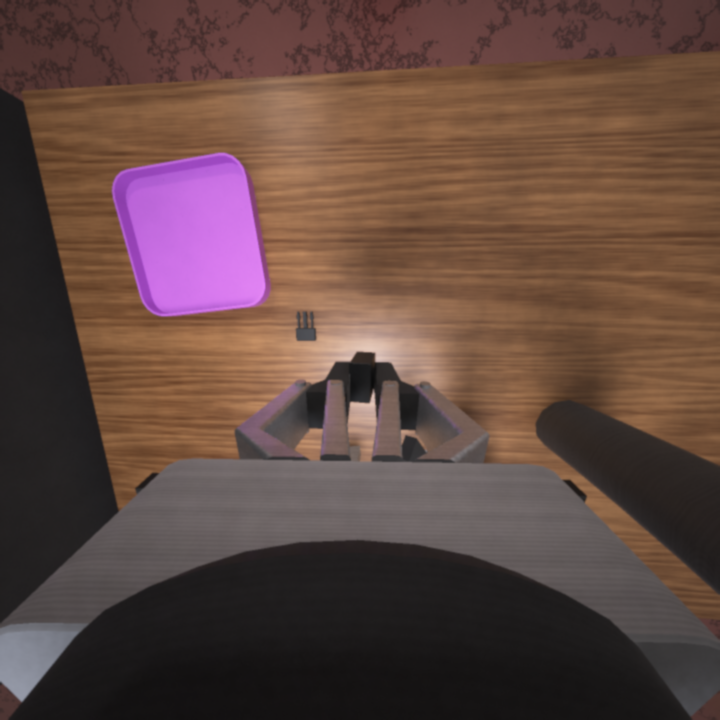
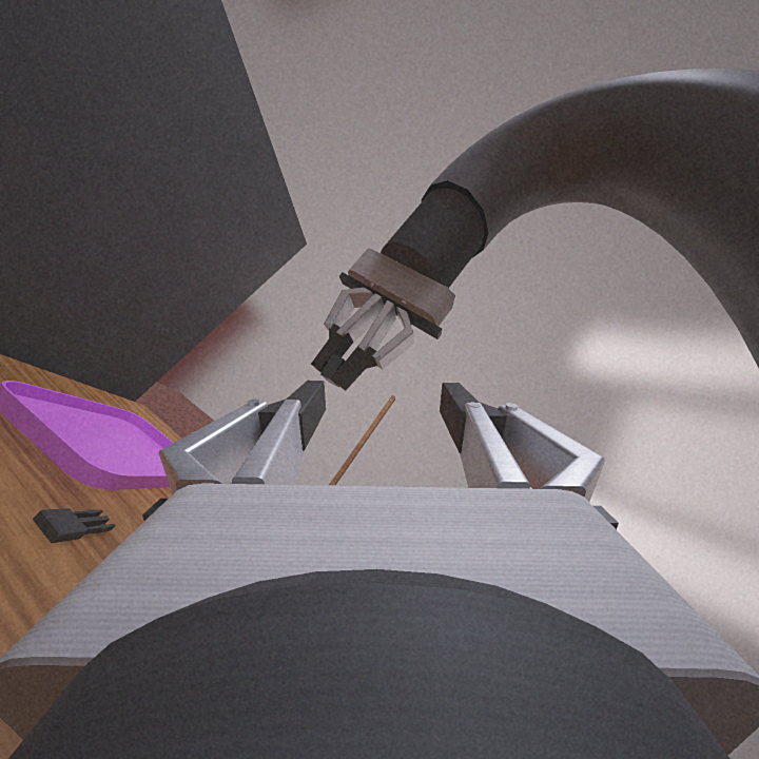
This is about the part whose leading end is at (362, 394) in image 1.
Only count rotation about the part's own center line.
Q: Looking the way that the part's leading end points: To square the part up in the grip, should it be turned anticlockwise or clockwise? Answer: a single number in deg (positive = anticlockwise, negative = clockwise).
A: 8.8
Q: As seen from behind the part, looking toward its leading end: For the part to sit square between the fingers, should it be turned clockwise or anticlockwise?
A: anticlockwise
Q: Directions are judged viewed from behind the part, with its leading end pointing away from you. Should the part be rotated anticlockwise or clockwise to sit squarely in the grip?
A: anticlockwise
